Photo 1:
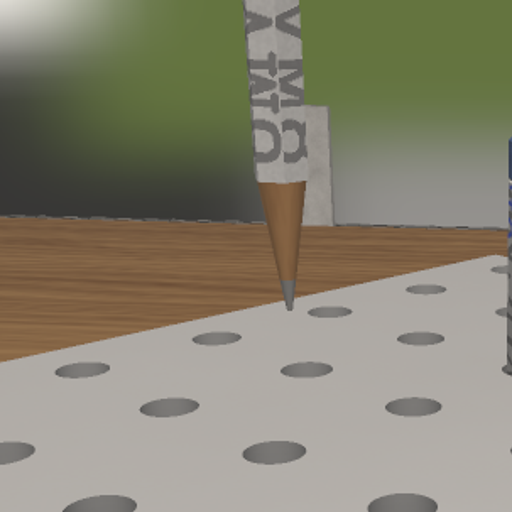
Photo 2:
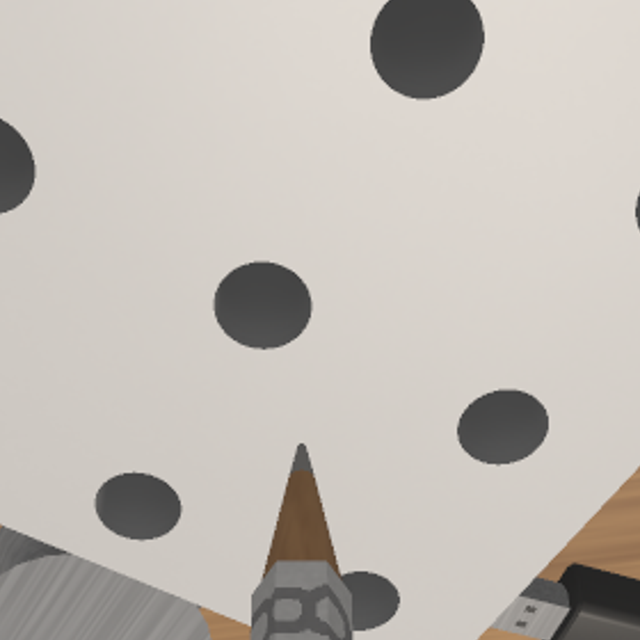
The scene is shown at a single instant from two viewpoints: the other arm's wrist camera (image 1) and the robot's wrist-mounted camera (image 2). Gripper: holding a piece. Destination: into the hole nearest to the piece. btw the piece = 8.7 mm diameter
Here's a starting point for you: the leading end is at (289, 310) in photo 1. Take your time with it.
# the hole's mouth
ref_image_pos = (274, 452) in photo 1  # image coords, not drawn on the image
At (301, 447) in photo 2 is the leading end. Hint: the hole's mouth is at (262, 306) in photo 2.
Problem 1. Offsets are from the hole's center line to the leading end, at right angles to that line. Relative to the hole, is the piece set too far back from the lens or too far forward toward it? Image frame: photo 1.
Too far forward toward the lens, 1.4 mm.
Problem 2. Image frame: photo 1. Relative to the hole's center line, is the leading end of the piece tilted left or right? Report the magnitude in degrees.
0 degrees
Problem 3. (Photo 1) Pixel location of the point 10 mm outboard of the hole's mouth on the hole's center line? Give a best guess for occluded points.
(270, 395)
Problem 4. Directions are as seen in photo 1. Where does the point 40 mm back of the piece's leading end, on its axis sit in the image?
(273, 43)
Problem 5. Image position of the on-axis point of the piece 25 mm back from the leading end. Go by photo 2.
(301, 629)
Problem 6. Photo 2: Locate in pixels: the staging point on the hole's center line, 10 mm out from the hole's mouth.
(261, 361)
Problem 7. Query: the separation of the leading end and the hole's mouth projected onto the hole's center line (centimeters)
2.47 cm
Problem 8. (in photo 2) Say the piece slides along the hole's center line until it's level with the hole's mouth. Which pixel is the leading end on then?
(301, 303)
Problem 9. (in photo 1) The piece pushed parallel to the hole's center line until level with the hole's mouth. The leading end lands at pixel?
(298, 453)
